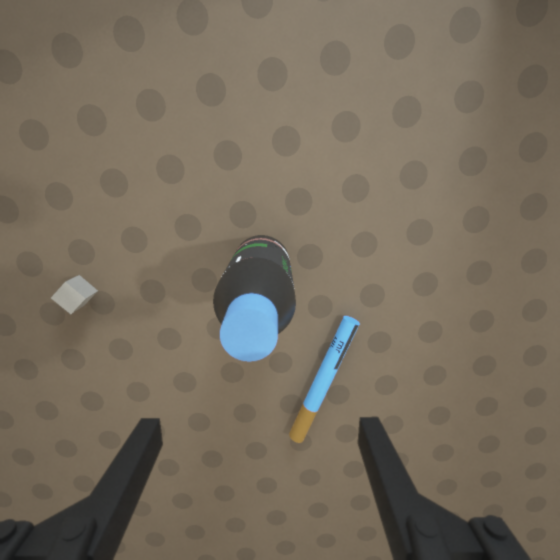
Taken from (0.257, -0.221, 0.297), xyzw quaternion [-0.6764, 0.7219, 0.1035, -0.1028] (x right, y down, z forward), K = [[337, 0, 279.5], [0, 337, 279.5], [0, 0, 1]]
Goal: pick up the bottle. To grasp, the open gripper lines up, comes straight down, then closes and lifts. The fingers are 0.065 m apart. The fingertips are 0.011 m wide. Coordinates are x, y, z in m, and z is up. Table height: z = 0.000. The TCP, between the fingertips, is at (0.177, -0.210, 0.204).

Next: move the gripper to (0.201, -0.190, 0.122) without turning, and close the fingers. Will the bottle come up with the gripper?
No
